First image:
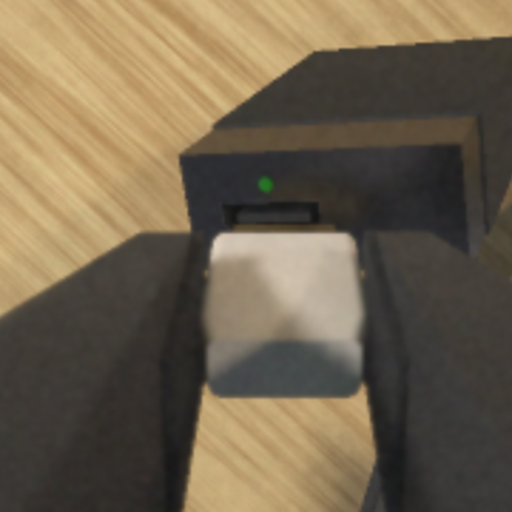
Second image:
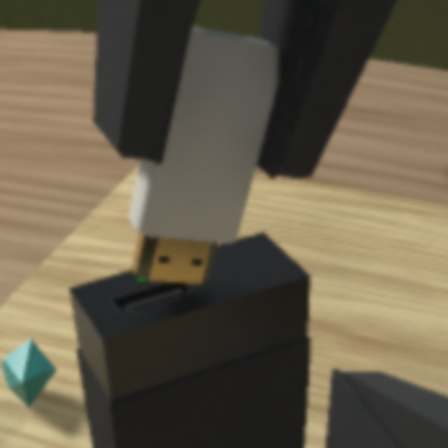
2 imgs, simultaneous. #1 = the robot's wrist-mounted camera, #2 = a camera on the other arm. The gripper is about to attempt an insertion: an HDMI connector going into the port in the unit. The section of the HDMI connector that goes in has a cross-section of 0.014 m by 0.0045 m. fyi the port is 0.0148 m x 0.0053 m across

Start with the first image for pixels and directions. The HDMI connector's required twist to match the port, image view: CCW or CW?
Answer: CCW
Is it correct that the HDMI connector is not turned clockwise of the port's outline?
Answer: No
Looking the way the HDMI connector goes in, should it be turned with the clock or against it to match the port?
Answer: Against it
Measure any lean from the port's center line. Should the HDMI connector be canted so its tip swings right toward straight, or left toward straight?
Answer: Right
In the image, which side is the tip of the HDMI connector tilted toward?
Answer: Left
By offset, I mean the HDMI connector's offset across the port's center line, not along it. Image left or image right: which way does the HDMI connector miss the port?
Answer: Image right
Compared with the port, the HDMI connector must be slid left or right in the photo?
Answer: Left
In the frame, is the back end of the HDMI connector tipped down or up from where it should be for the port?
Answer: up
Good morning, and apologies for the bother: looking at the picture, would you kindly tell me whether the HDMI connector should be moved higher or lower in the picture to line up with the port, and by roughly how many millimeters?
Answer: Higher, by 1.1 mm
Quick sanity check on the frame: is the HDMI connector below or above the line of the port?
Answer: Below
